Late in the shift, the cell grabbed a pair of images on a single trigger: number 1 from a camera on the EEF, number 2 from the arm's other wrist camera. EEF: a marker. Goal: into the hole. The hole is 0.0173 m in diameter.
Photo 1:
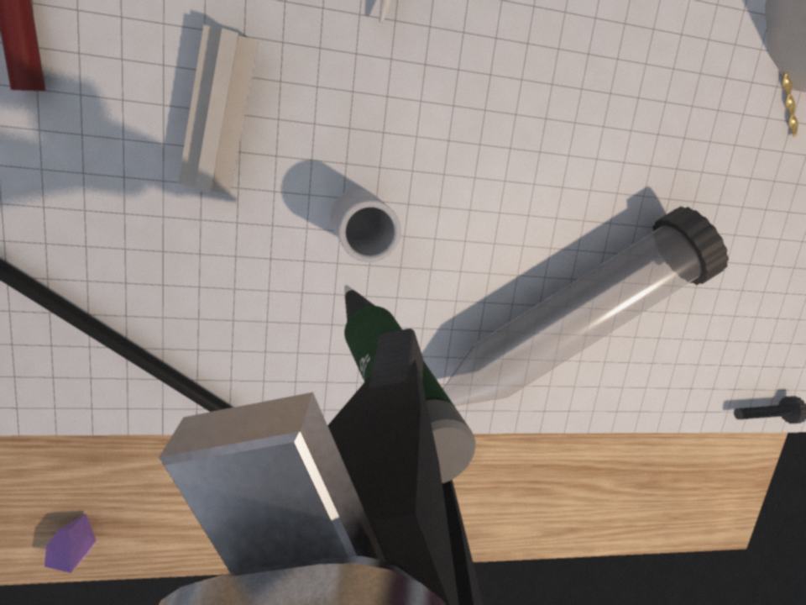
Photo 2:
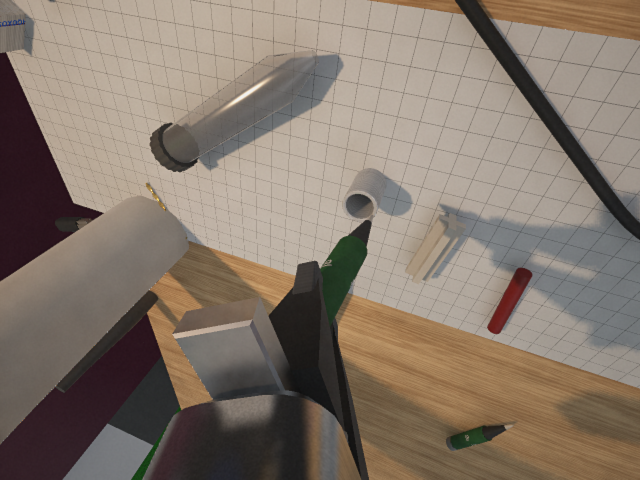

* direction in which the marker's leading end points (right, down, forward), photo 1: [-0.29, -0.37, 0.88]
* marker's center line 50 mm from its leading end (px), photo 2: (338, 271)
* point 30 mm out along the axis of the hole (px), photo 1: (386, 251)
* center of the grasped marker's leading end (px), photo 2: (372, 216)
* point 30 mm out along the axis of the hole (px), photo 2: (346, 235)
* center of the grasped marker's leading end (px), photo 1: (346, 287)

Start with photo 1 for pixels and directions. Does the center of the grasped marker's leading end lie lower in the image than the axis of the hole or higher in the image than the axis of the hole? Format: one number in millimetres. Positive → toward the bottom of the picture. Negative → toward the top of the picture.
11.7

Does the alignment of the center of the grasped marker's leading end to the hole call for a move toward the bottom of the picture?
no
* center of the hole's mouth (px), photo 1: (370, 232)
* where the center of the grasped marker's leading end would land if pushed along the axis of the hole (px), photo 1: (337, 266)
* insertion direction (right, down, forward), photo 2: [0.33, -0.59, 0.73]

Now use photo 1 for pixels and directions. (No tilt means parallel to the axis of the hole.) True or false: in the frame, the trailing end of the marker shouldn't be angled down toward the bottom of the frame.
True

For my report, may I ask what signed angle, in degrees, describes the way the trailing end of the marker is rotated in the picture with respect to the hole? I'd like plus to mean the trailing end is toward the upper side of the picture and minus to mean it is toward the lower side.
-4°
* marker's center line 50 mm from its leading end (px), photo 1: (387, 360)
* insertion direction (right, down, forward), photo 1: [-0.22, -0.30, 0.93]

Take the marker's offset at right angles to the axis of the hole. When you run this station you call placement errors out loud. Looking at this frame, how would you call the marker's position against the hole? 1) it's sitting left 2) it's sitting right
1

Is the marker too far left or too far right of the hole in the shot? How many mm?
Left, 11.9 mm
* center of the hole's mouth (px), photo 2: (359, 207)
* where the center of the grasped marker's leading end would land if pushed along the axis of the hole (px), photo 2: (381, 192)

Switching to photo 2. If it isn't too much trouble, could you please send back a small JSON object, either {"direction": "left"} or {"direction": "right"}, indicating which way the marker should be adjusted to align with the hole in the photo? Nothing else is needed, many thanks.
{"direction": "left"}

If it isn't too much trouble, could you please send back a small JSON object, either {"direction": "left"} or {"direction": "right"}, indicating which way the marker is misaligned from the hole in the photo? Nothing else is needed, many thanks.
{"direction": "right"}
